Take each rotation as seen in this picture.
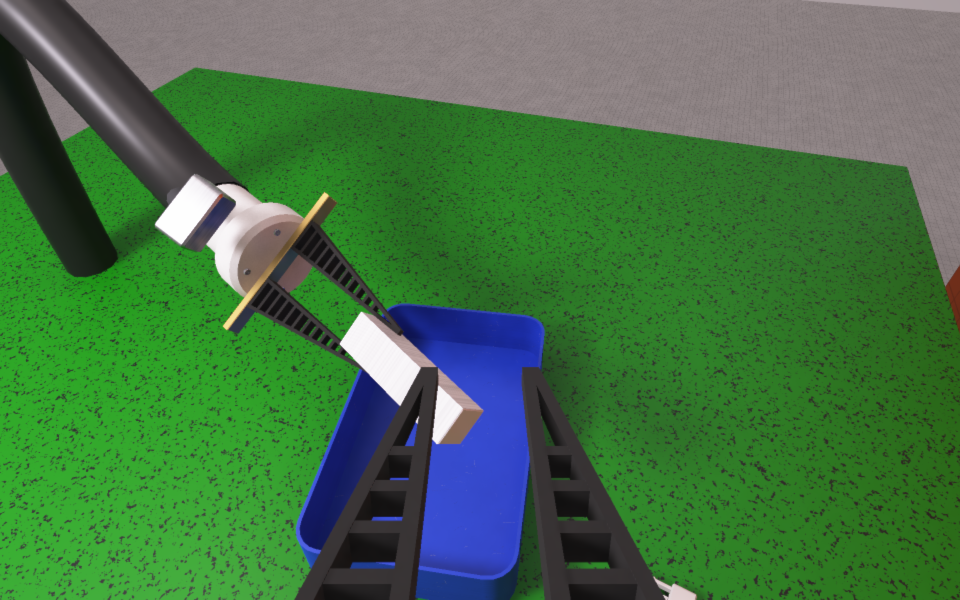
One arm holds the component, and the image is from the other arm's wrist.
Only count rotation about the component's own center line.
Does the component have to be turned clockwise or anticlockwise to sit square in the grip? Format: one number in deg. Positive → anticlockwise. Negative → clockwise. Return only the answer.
-9

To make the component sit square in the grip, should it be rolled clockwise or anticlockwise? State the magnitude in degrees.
9° clockwise

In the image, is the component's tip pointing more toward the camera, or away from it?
Toward
